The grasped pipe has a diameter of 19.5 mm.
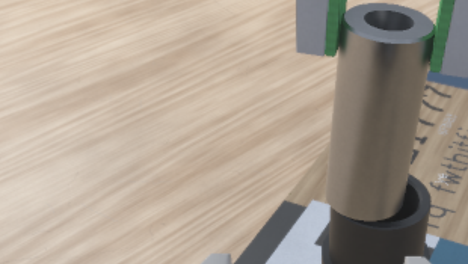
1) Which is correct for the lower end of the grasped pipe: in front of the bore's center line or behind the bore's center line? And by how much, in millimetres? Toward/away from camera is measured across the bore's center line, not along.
in front, 4.1 mm
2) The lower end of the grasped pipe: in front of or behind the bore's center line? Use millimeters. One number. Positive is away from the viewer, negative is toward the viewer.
-4.1
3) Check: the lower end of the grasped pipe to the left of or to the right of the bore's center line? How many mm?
left, 4.2 mm
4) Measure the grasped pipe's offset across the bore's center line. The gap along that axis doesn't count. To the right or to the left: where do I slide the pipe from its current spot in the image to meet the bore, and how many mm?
To the right, 4.2 mm
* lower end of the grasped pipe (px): (364, 195)
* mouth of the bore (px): (381, 195)
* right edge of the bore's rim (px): (419, 198)
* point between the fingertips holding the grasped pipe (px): (384, 52)
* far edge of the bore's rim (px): (382, 172)
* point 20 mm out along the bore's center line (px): (387, 128)
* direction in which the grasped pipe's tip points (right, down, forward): [-0.09, 0.78, 0.62]
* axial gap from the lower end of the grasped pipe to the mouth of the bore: 2.8 mm
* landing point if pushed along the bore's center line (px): (363, 204)
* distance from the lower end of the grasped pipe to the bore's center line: 5.9 mm
